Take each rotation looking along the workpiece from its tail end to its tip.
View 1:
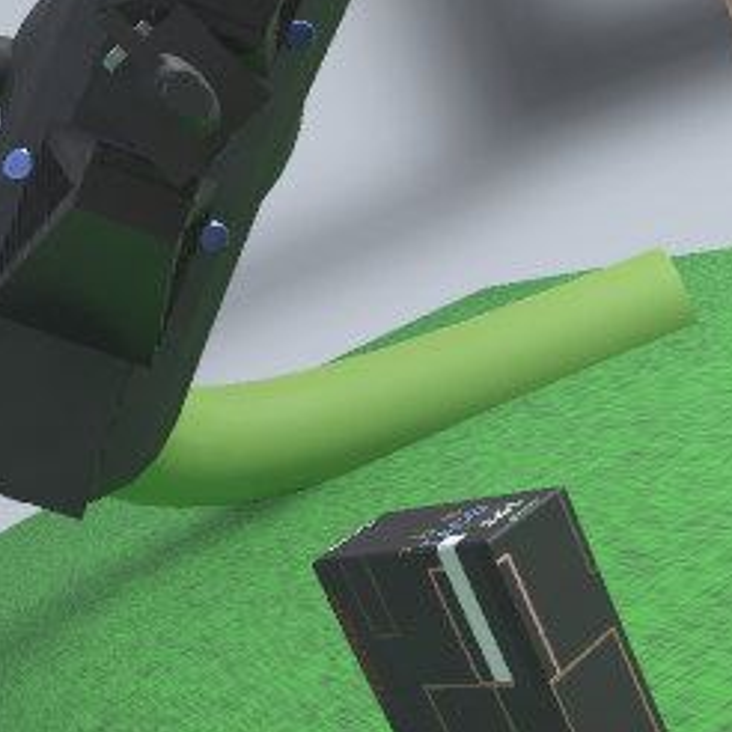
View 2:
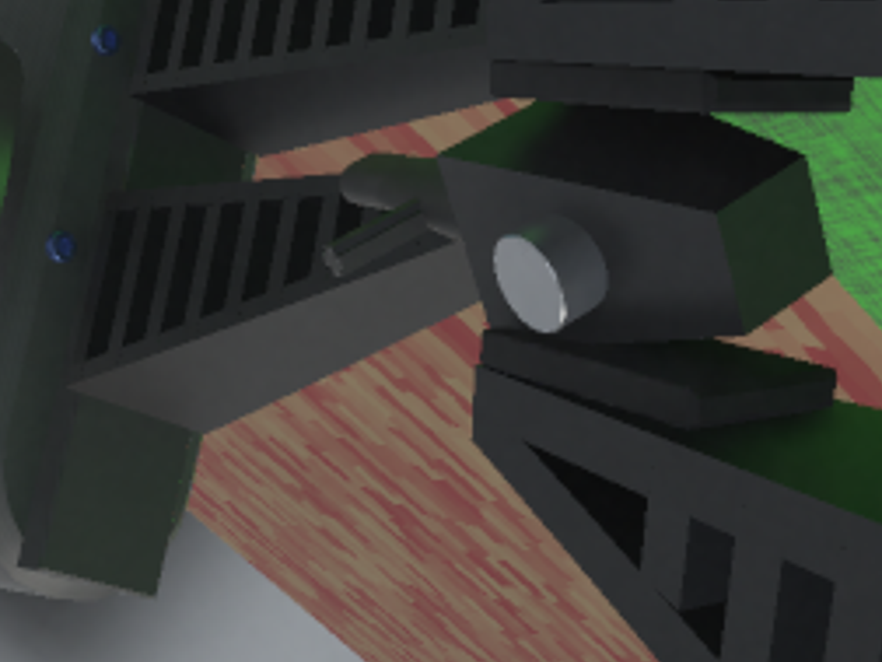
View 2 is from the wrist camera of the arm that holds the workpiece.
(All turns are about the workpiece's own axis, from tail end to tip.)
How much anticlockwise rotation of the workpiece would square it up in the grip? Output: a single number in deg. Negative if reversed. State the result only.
-23
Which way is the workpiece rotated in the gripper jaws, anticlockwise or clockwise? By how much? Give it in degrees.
Anticlockwise, 23°
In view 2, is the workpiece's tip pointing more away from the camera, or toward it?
Away
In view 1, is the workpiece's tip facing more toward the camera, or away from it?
Toward
